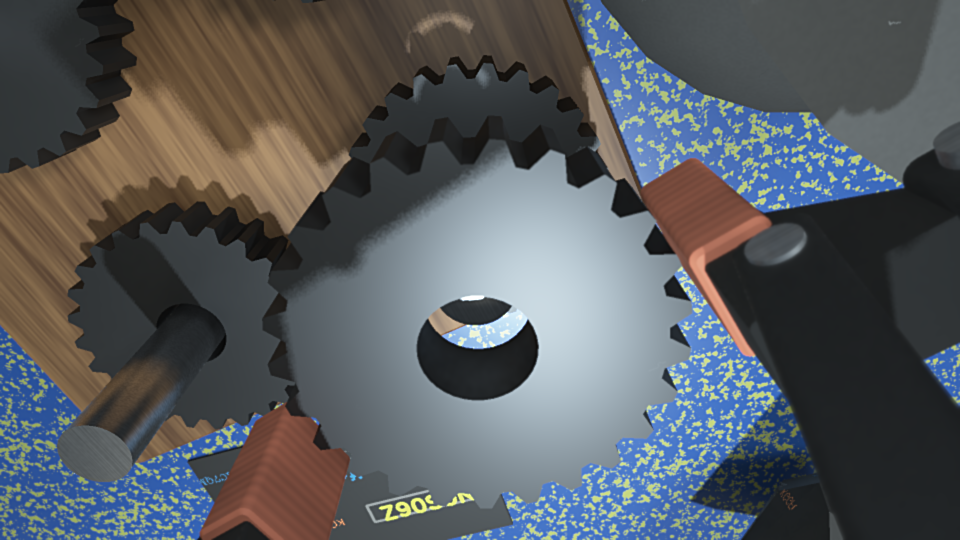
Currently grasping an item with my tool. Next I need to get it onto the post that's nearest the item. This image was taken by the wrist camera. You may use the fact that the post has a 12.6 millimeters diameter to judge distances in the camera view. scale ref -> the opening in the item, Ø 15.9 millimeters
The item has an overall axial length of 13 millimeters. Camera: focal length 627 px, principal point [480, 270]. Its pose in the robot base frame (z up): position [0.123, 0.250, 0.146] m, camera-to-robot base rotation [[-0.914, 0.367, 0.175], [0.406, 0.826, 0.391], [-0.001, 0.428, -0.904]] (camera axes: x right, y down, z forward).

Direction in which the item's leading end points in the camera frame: [0.00, -0.43, 0.90]
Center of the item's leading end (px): [477, 303]
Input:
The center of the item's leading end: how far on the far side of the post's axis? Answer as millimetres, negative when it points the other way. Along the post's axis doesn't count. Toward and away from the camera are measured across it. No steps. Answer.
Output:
1.2
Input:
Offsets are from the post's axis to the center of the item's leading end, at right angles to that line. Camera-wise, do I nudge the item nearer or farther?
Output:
nearer
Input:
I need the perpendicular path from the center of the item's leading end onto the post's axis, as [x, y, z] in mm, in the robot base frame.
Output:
[-0.2, -1.3, 0.0]
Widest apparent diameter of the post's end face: 83 px
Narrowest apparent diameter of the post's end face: 74 px
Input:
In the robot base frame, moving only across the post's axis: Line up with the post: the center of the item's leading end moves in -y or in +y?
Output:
-y
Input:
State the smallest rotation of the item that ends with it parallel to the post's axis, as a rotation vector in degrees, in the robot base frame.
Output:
[0, 0, 0]
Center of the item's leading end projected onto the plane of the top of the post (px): [478, 296]
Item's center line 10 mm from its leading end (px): [477, 338]
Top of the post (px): [475, 289]
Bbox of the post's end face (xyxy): [433, 251, 517, 325]
